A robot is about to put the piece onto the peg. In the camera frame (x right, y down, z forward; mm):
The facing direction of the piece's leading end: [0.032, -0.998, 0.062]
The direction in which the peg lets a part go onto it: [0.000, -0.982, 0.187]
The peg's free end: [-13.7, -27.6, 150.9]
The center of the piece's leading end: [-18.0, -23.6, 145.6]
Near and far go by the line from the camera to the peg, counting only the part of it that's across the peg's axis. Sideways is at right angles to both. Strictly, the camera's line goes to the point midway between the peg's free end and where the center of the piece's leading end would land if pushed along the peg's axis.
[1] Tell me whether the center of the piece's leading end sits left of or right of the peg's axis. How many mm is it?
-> 4.7 mm left

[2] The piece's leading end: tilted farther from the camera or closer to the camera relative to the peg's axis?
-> closer

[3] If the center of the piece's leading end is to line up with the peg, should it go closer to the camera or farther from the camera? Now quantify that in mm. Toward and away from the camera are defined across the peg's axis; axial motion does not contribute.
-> 4.0 mm farther

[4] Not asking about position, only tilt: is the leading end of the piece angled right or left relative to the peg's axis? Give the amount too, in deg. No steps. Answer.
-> 1 degree right
